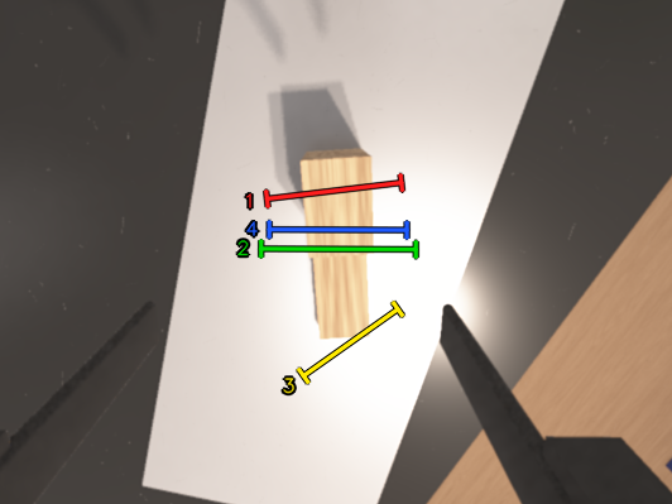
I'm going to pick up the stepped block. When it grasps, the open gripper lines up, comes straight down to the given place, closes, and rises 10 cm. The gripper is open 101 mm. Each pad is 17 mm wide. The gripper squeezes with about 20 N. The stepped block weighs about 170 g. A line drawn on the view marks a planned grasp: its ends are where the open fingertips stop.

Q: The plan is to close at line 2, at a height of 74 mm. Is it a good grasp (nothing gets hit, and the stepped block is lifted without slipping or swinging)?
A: No
